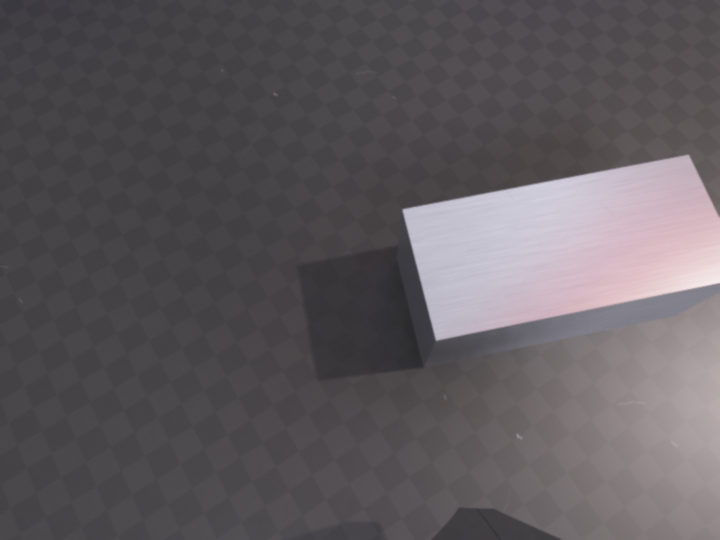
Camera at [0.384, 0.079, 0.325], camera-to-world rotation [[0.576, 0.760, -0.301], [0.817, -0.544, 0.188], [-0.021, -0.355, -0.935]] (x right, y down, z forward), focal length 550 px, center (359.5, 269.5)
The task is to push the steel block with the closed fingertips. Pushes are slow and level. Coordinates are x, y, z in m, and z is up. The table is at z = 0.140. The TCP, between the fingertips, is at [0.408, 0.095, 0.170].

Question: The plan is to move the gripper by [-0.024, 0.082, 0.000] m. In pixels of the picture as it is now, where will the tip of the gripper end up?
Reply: [636, 273]

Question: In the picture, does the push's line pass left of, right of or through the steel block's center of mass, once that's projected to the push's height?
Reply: Right of it

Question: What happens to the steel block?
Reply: It slides, and turns counterclockwise by about 15° (seen from above).

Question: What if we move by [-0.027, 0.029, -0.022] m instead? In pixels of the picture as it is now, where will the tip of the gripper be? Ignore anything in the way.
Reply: [479, 383]

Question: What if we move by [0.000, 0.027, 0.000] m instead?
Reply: [554, 456]
